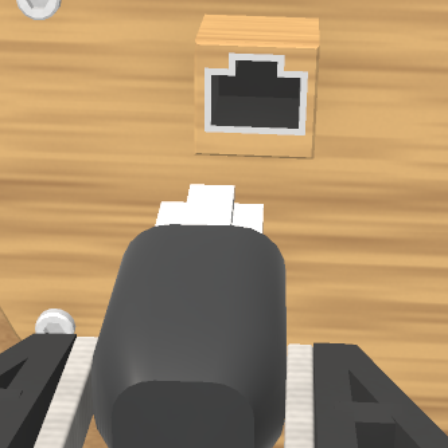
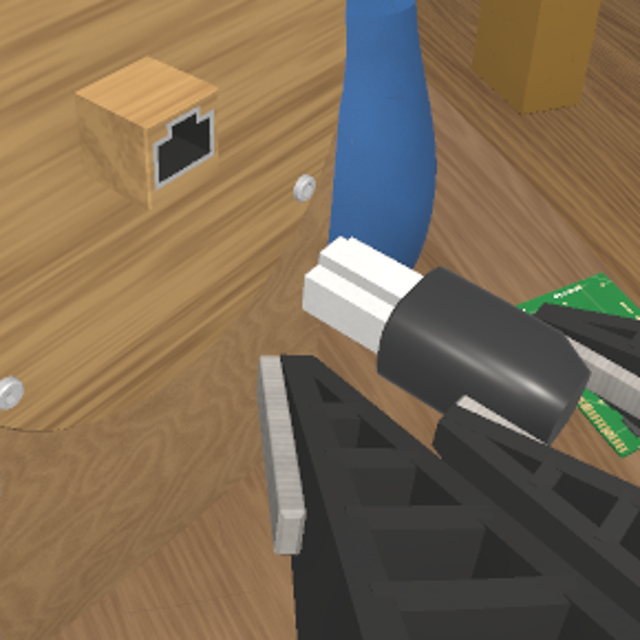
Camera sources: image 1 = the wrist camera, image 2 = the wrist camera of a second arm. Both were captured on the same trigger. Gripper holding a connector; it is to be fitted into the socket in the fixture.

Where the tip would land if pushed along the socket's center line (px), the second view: (171,185)
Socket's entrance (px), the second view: (184,149)
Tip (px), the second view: (325,271)

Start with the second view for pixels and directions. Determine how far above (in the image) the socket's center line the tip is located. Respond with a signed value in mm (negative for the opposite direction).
-6.4

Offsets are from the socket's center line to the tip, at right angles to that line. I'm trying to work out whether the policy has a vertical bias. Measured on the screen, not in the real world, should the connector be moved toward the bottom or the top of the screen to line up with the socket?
Top
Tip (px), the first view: (212,228)
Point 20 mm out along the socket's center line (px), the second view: (277,197)
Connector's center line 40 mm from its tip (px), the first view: (184,423)

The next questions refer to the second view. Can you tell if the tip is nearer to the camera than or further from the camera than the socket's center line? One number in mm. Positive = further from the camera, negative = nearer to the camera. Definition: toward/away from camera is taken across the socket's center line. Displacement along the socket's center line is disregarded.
1.4

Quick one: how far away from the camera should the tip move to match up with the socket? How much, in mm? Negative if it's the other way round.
-1.4

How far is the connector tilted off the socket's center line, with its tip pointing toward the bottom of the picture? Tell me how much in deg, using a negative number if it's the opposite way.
0
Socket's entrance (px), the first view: (255,102)
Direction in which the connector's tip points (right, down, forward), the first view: [0.04, -0.42, 0.91]
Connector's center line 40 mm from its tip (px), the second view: (558,406)
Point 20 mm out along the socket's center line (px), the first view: (248,148)

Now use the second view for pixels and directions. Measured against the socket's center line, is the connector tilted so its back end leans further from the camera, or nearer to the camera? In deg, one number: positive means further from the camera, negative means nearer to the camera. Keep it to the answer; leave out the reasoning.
1
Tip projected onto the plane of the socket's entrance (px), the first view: (229,138)

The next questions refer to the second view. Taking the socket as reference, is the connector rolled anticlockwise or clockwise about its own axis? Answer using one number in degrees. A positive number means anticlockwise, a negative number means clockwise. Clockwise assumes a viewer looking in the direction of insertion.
1

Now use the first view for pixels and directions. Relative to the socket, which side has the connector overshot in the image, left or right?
Left

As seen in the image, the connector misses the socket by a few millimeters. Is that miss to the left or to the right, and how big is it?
To the left, 2.7 mm

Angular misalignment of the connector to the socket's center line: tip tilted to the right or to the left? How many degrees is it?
Left, 1 deg
